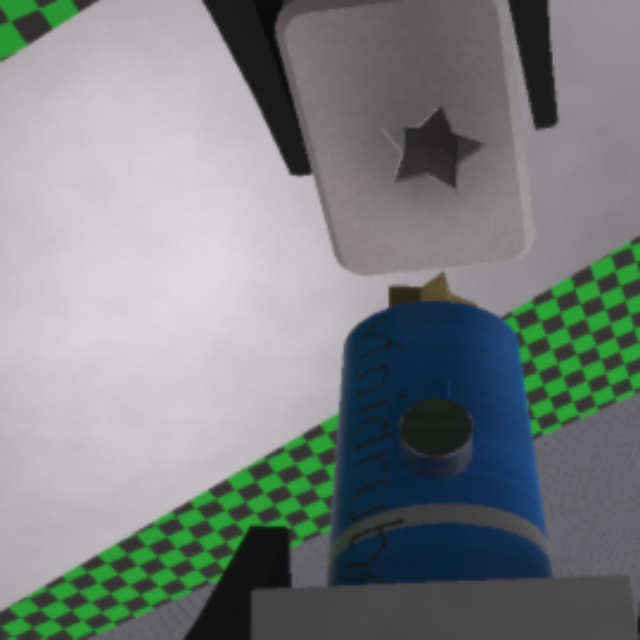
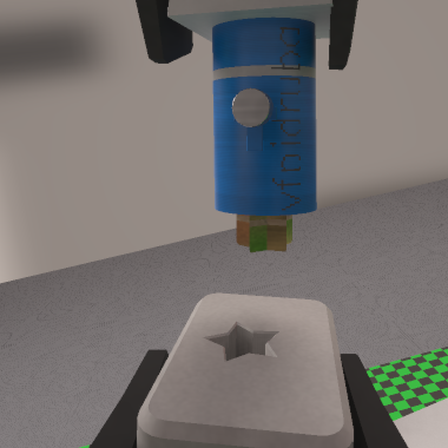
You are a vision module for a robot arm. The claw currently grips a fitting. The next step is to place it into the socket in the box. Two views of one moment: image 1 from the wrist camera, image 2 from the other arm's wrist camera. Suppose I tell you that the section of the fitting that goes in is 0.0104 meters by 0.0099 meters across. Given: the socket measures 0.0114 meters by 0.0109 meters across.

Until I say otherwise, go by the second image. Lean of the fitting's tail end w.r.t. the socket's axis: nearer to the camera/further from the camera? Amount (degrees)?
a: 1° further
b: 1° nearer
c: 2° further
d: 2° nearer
c
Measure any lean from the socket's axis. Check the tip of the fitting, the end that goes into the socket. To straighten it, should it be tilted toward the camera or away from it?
Away from it
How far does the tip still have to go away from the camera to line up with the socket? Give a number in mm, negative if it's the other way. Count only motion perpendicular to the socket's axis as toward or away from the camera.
-12.9
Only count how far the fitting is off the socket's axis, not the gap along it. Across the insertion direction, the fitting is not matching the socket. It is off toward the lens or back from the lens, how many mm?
Back from the lens, 12.9 mm.
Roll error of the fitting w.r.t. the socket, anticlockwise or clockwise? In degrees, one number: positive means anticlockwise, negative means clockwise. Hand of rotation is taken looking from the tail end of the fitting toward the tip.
-8
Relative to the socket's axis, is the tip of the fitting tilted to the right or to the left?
right
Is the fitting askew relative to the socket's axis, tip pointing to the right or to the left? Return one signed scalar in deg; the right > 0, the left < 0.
+3
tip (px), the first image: (429, 304)
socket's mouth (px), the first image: (431, 151)
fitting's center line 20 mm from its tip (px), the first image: (435, 456)
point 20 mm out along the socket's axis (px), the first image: (426, 266)
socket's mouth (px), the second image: (244, 340)
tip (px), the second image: (265, 245)
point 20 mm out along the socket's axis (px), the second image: (248, 211)
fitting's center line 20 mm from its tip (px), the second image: (264, 135)
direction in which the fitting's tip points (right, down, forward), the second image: [0.01, 1.00, 0.03]
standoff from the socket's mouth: 11.1 mm
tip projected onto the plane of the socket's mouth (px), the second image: (263, 305)
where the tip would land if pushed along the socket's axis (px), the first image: (431, 241)
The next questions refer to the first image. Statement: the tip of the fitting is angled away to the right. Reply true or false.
false
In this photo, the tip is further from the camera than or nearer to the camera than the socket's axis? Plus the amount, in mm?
further, 13.3 mm
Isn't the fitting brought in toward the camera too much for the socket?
No
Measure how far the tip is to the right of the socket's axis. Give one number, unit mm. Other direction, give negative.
+0.4
